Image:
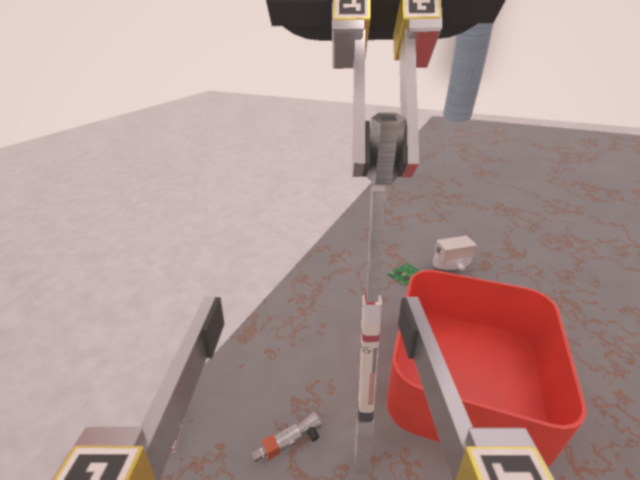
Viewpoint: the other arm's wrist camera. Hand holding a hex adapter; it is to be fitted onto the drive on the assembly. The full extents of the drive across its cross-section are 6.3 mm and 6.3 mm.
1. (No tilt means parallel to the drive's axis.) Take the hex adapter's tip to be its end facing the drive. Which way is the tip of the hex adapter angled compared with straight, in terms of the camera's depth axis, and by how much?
Away from the camera, 11.7°
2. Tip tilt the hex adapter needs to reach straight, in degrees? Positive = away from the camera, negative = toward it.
-11.7°
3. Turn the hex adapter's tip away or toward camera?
toward
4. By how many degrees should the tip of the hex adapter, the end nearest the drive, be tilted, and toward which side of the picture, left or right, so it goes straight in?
2.3° to the right
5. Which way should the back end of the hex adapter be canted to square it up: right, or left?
It should be canted left.
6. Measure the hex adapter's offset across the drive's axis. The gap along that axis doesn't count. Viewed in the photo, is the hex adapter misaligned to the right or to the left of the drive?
Right
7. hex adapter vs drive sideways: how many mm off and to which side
1.3 mm, right
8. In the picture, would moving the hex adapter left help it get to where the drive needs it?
Yes
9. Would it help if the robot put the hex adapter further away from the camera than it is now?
No
